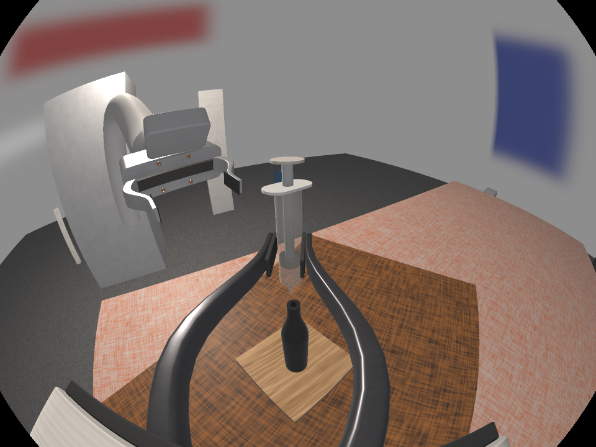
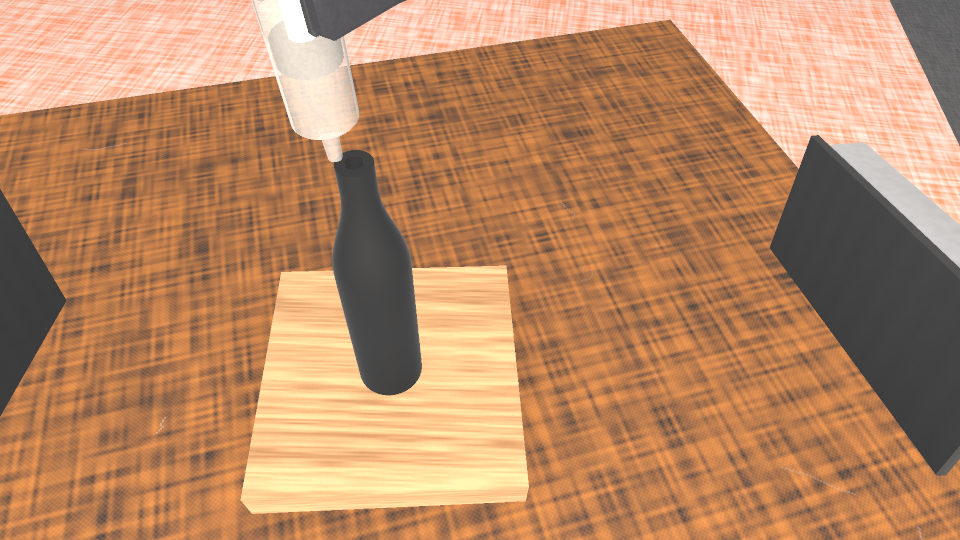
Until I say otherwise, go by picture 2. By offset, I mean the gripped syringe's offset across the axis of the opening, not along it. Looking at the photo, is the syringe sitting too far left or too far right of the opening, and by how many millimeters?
Too far left, 4.3 mm
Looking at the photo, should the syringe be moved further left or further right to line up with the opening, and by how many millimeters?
Further right, 4.3 mm
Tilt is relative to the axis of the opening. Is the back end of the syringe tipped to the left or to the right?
left
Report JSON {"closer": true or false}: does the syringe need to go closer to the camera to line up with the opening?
{"closer": false}
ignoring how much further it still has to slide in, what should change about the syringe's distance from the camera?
make it farther
